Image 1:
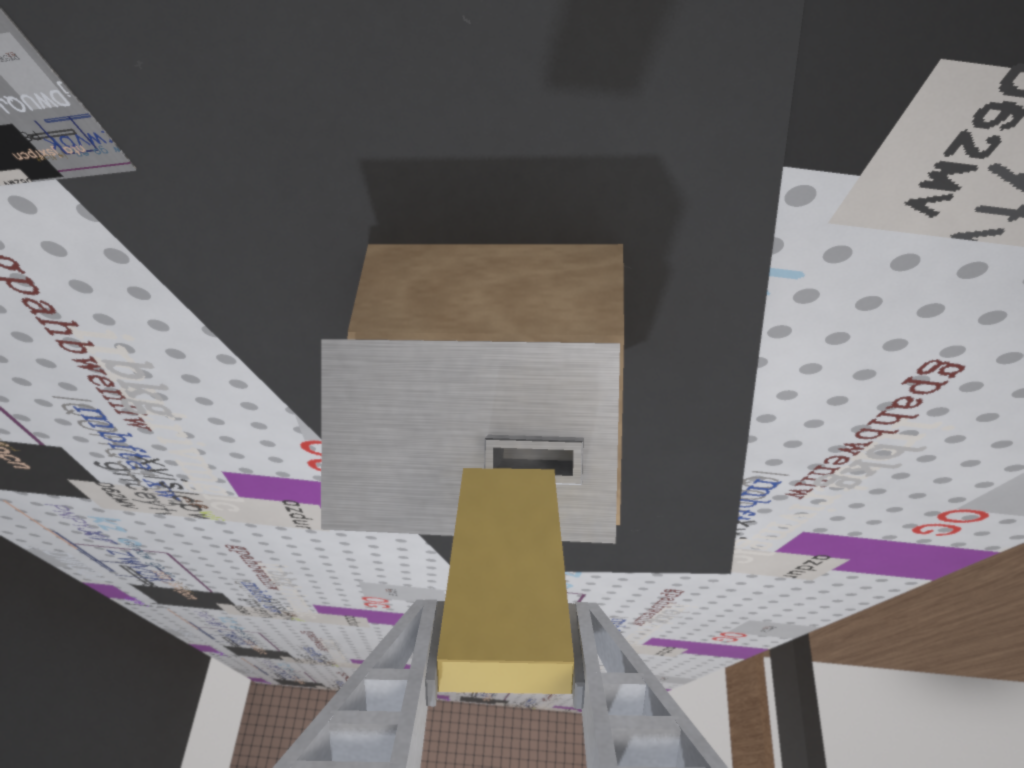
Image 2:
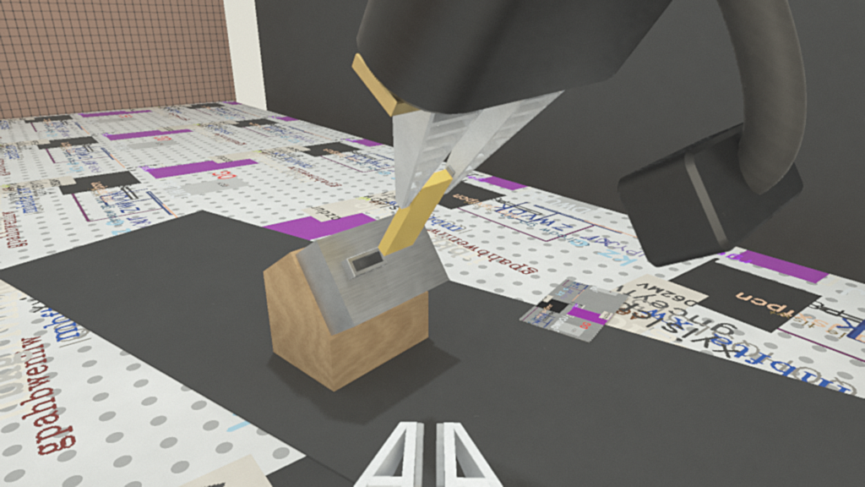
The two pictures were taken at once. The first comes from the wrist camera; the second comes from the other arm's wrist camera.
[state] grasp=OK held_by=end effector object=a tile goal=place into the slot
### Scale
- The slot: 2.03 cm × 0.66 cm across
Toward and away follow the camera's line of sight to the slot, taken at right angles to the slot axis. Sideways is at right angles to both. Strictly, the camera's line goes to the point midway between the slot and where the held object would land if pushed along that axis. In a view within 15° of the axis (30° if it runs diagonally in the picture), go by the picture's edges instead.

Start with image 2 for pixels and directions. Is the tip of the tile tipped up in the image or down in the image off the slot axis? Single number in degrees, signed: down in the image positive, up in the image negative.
20
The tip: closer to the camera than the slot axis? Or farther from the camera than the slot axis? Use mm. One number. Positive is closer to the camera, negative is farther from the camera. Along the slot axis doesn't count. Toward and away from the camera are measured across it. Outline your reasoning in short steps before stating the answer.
Tip at (395, 246), slot at (368, 261)
Gap along the axis ≈ 23.3 mm
Pushed straight in, it lands at (372, 258)
Its miss has a component of 4.9 px farther from the camera
Scale that way ≈ 1.42 px/mm
Offset = 4.9 / 1.42 = 3.5 mm
So: -3.5
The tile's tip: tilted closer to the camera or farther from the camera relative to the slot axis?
Farther
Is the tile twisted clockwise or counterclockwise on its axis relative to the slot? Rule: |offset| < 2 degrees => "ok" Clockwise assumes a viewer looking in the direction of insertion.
ok
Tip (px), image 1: (508, 480)
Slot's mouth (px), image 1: (532, 461)
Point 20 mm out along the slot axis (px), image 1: (525, 477)
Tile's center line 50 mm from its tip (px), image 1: (505, 647)
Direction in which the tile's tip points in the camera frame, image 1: [0.01, -0.37, 0.93]
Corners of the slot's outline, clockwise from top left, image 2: (351, 261), (378, 250), (383, 261), (356, 272)
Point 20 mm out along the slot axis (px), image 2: (387, 250)
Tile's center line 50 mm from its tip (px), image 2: (429, 186)
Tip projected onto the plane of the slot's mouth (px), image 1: (519, 462)
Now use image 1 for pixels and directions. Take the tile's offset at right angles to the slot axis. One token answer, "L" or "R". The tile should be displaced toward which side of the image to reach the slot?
R
